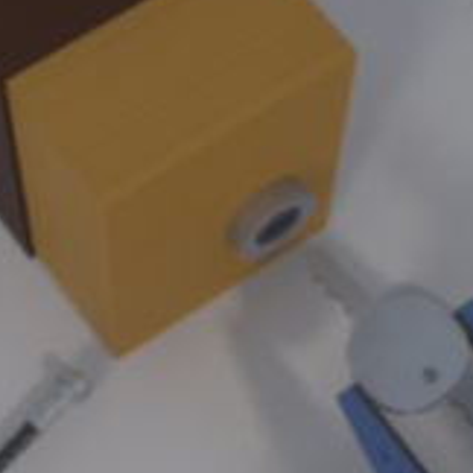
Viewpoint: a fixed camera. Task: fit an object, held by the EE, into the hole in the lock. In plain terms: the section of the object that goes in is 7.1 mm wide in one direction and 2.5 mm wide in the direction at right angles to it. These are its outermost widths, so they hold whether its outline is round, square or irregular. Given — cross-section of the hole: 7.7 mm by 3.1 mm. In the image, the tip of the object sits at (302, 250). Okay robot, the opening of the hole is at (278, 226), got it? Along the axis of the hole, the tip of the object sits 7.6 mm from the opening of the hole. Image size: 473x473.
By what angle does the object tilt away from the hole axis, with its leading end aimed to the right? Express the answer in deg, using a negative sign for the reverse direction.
-6
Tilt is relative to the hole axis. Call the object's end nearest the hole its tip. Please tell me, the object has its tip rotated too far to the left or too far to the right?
Too far to the left.
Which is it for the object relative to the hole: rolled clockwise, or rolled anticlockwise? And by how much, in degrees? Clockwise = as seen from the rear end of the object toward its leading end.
Hard to tell from this view: probably between 14 degrees clockwise and 31 degrees anticlockwise. I'd look again from closer, or from another side.
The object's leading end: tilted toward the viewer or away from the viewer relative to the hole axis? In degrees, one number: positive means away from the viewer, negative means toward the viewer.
3
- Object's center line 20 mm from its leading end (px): (359, 306)
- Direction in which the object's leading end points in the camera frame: [-0.65, -0.67, 0.36]
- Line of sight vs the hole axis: 70 degrees
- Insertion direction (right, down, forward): [-0.59, -0.75, 0.32]
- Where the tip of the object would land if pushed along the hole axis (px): (282, 226)
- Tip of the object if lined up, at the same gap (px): (297, 250)
